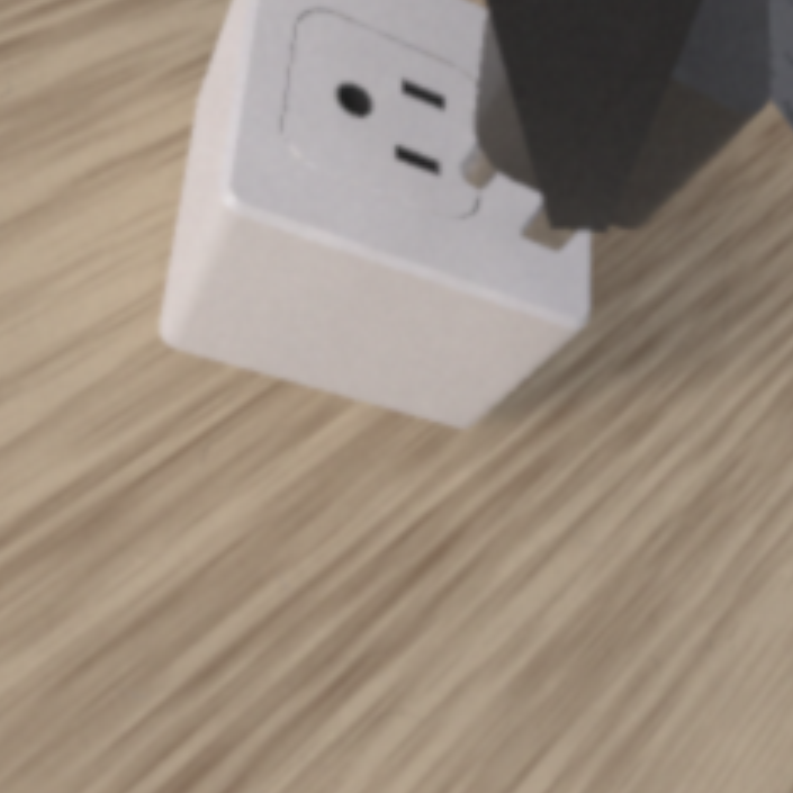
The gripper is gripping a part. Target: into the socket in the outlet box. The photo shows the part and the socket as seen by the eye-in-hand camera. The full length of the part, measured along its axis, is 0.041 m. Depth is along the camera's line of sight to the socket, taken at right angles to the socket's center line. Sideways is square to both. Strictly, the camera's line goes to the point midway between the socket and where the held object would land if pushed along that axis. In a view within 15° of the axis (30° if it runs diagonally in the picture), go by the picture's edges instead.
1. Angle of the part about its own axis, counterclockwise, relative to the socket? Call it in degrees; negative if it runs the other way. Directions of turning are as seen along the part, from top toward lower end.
-3
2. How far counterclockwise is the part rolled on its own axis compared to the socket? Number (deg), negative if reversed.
-3
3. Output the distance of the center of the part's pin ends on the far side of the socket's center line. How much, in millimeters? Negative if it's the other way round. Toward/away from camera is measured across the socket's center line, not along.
-11.8
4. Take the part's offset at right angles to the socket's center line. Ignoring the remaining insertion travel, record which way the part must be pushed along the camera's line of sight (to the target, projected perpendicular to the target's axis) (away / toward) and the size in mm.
Away, 11.8 mm
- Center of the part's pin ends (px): [510, 192]
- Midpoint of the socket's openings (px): [390, 114]
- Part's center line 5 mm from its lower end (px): [527, 171]
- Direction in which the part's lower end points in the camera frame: [-0.49, 0.30, 0.82]
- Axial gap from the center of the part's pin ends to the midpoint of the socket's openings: 15.0 mm
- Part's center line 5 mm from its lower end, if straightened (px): [526, 172]
